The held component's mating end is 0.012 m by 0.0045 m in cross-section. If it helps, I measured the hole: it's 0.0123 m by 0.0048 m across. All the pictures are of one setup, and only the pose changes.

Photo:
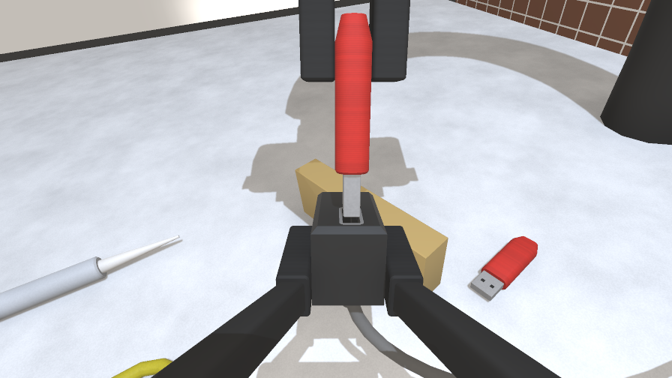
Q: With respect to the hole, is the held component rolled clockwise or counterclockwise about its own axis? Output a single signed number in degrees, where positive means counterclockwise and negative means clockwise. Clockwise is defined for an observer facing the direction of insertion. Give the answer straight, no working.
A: 0

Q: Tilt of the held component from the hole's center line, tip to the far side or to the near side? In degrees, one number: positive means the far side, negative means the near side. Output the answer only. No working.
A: 0

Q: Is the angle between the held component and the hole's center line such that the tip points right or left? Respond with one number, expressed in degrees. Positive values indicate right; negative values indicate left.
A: 0

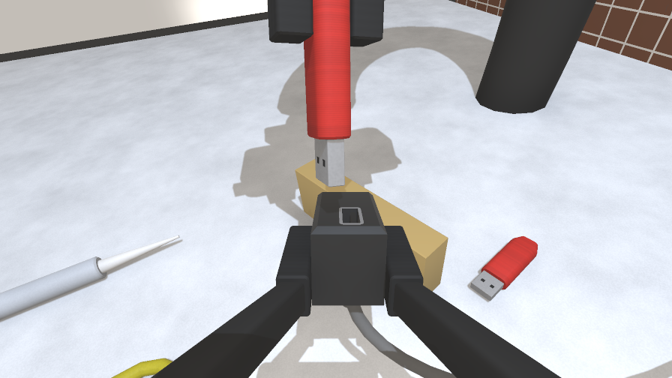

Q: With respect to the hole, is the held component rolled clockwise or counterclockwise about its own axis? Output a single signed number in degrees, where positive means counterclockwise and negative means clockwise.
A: +19

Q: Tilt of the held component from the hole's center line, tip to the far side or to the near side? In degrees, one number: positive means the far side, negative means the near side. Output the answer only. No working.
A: -2

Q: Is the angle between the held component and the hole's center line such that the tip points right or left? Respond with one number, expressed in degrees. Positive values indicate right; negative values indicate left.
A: +1

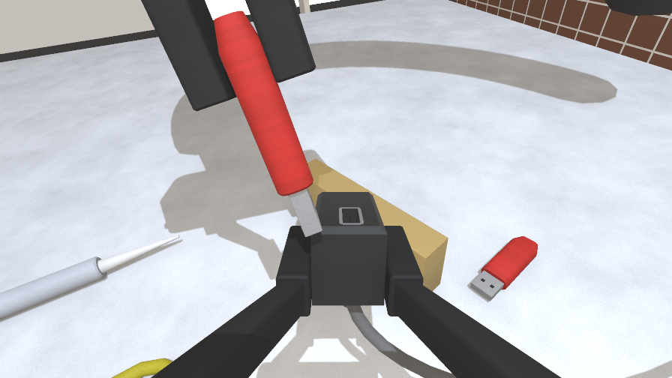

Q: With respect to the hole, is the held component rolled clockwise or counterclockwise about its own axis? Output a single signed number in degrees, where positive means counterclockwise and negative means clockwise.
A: +9

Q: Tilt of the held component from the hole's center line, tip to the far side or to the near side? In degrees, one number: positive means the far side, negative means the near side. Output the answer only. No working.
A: +6

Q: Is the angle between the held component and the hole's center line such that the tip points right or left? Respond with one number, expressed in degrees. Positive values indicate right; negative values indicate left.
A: +18

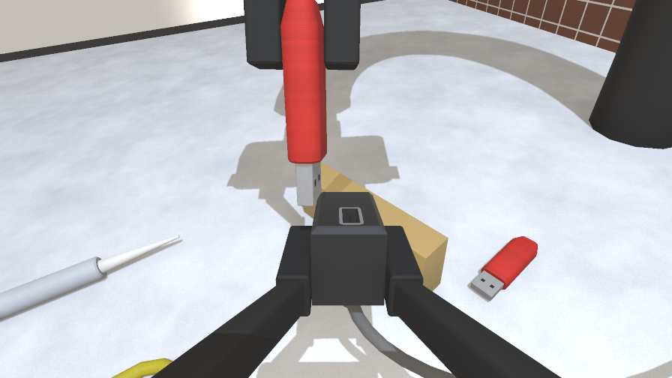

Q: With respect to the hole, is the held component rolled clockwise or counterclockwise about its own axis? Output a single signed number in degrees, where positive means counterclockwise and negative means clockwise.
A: -8

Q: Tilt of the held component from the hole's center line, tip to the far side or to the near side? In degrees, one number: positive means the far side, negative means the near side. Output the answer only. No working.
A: +3

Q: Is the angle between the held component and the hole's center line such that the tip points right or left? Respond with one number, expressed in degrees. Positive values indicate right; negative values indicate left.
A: +1

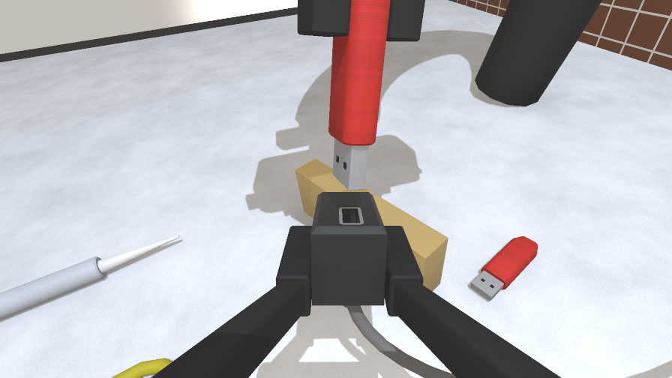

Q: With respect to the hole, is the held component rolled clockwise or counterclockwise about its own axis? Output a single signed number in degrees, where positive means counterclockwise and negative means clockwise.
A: +21

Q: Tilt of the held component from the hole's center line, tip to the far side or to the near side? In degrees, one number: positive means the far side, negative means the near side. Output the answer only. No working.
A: +7

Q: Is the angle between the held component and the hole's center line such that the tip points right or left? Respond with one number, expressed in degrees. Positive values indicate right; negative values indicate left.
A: -4

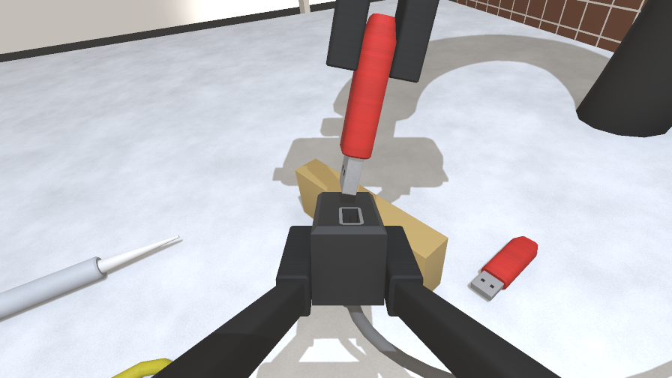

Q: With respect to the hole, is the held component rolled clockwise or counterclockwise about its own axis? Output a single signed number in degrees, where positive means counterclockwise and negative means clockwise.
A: +4

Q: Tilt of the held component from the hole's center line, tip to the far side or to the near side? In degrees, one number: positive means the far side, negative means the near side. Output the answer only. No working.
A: +4

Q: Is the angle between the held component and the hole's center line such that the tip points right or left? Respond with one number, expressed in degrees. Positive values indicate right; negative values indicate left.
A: -10

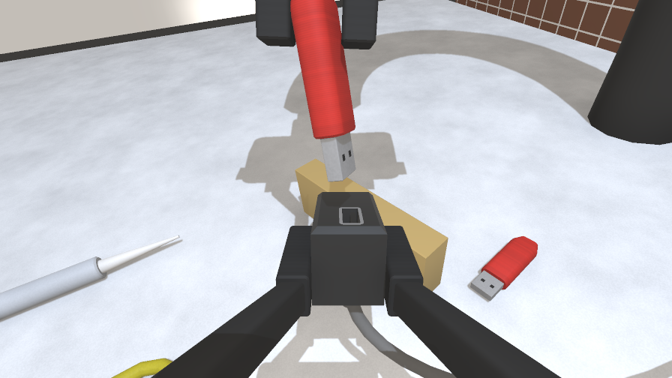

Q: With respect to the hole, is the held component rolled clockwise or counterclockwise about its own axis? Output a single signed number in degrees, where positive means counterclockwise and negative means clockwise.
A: -21

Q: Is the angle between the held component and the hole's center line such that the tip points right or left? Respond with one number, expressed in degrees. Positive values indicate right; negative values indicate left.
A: +10

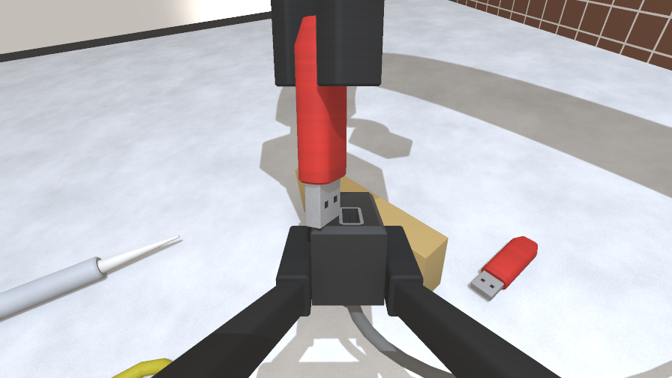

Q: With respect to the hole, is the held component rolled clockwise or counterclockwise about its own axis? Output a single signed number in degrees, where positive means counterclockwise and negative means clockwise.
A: -26

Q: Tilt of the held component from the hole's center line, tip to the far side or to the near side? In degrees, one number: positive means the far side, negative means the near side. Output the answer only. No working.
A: 0

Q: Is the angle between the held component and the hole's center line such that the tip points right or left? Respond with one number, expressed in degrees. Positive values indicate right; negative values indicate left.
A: 0
